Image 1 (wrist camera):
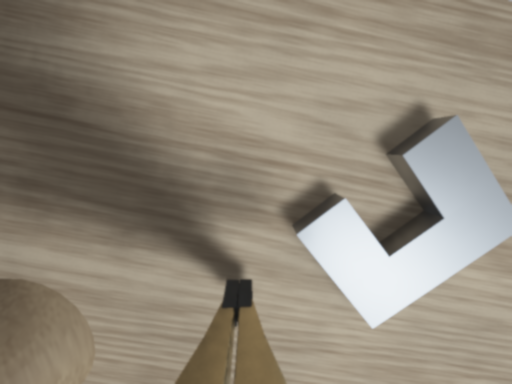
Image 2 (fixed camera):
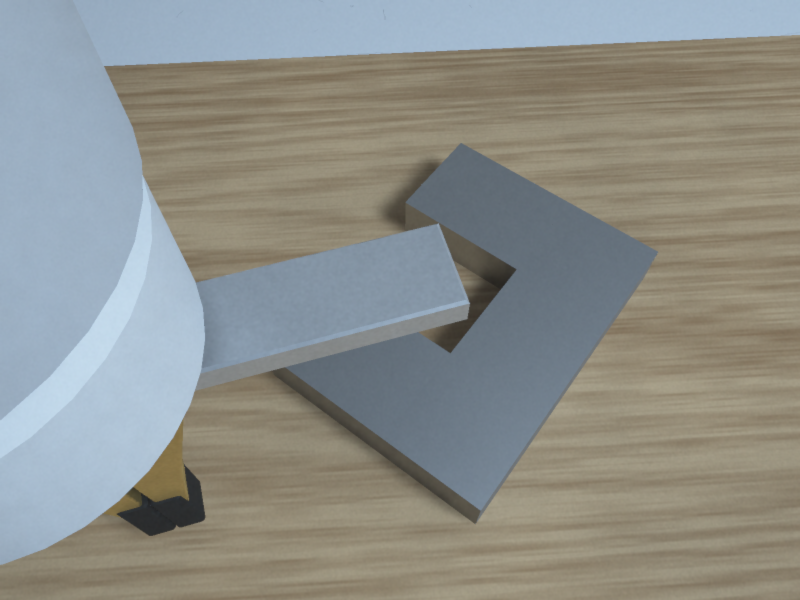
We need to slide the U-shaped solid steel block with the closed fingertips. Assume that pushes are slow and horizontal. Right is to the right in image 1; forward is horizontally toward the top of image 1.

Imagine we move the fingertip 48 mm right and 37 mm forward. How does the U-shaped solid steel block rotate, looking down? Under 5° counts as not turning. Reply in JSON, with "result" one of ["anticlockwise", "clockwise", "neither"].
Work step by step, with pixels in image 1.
The push goes from [239, 287] to [333, 220].
In image 1, it goes mostly right.
The center of mass is at [405, 231].
The push's line passes above the center of mass.
Pushing right, above the center of mass, turns it clockwise.
Answer: {"result": "clockwise"}

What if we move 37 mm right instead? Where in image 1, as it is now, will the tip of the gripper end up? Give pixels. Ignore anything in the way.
[308, 286]

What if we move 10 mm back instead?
[239, 303]
